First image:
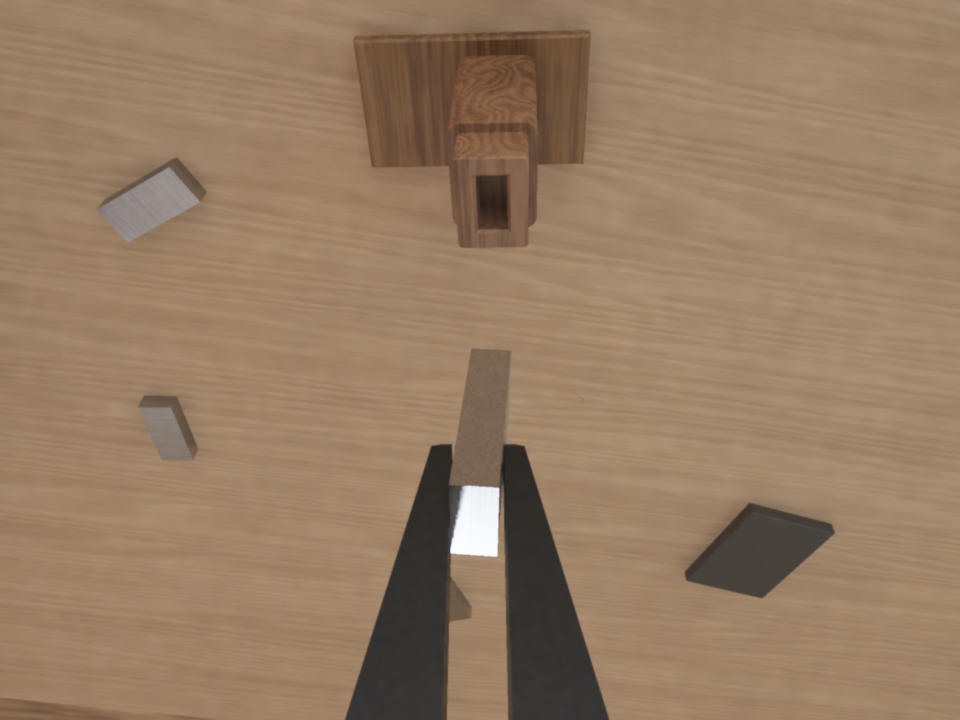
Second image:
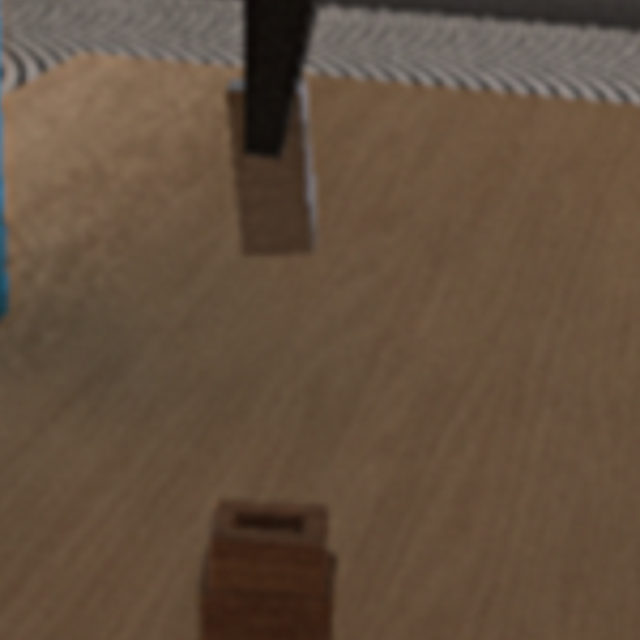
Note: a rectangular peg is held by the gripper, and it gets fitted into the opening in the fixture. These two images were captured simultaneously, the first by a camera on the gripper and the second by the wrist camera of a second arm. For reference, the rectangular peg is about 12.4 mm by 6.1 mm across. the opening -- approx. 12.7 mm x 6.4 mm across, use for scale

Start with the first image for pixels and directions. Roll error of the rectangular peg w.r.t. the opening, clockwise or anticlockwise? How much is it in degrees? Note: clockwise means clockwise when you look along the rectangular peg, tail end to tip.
Clockwise, 2°
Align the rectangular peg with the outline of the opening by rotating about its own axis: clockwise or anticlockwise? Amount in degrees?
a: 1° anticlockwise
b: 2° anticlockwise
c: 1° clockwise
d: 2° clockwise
b
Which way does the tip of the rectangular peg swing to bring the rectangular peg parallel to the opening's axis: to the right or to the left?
Left
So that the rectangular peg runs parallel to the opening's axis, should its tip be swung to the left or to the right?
Left
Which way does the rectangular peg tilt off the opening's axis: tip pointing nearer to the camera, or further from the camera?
Further
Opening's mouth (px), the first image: (492, 205)
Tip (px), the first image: (490, 381)
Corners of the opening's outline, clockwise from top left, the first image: (475, 177), (507, 177), (507, 231), (478, 231)
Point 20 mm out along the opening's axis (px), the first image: (489, 259)
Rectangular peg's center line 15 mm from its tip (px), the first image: (482, 446)
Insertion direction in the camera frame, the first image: [0.04, -0.66, 0.75]
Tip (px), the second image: (280, 248)
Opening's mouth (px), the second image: (269, 520)
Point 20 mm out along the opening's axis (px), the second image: (272, 424)
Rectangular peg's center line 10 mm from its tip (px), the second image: (275, 193)
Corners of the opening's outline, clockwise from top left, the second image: (237, 509), (304, 513), (302, 530), (234, 526)
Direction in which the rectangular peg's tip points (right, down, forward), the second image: [0.08, 0.88, 0.46]
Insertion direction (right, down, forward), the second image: [-0.03, 0.90, 0.43]
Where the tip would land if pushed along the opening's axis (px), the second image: (272, 517)
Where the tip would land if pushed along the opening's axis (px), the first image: (497, 206)
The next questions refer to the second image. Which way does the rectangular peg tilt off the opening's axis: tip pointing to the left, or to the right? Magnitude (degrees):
Right, 6°
